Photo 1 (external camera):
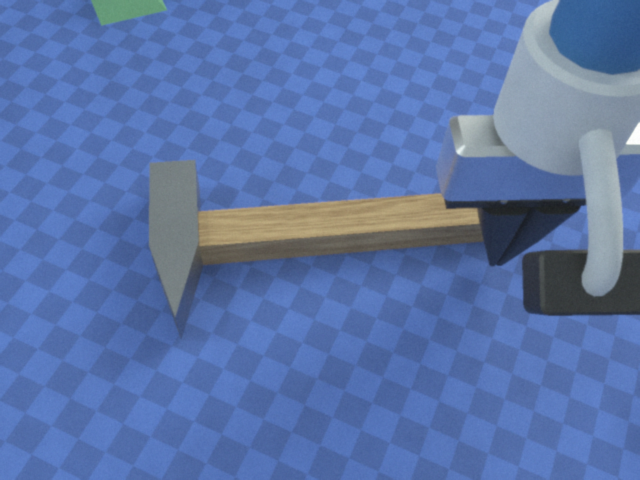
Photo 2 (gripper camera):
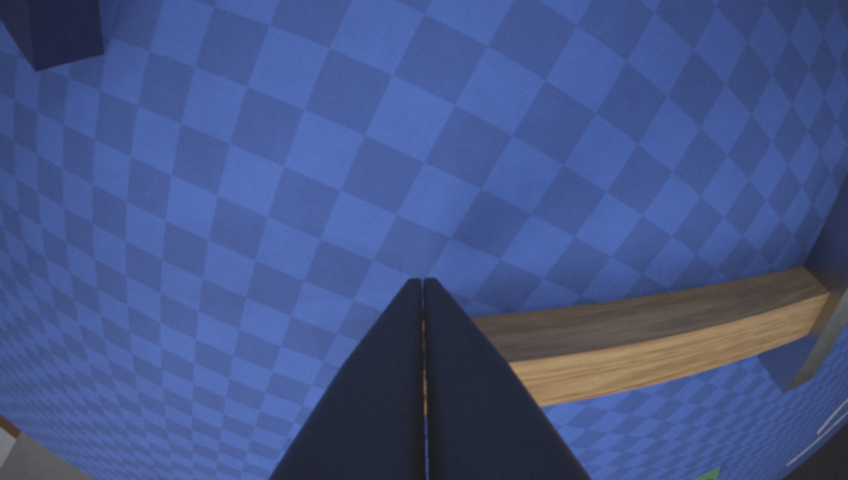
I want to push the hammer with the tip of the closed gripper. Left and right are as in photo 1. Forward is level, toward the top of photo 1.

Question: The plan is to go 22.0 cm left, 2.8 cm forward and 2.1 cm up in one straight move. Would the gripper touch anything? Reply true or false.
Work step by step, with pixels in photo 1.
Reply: Path of the gripper's tip: (493, 258) to (142, 193)
Height above the table: 1.0 cm to 3.0 cm
After 4.6 cm, a finger hits the hammer at (415, 228).
Answer: true
